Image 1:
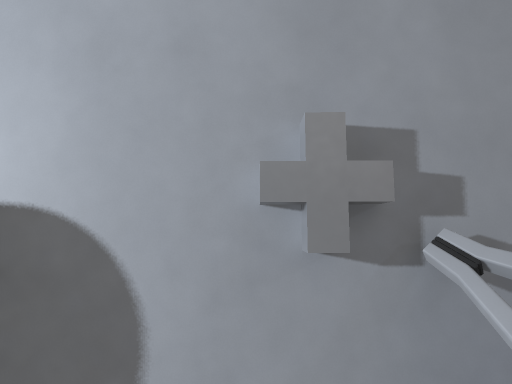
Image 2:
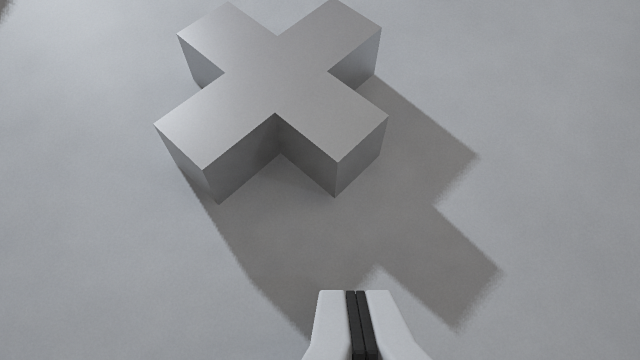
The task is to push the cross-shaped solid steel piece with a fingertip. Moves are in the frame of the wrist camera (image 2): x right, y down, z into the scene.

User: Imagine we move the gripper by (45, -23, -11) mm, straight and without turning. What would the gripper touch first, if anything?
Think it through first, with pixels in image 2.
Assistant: Path of the gripper's tip: (354, 312) to (545, 230)
Height above the table: 7 mm to 29 mm
Nothing is in the way.
Answer: Nothing

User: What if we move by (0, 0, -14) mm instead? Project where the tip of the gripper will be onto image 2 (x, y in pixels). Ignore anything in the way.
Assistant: (359, 331)

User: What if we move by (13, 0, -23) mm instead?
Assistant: (425, 346)

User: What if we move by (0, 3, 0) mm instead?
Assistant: (354, 323)
